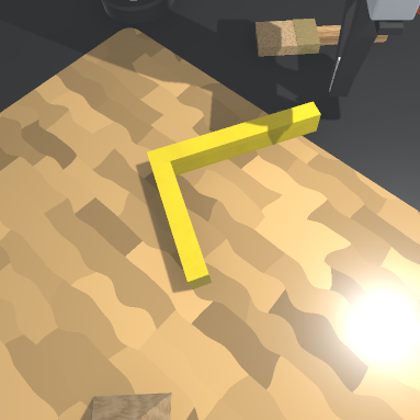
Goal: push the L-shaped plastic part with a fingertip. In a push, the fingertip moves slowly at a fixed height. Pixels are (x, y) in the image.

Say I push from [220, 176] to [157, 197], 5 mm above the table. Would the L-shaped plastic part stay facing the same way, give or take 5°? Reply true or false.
true

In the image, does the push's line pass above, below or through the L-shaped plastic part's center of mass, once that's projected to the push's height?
Through it

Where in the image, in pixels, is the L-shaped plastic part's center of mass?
[215, 171]

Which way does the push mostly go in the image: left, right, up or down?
left
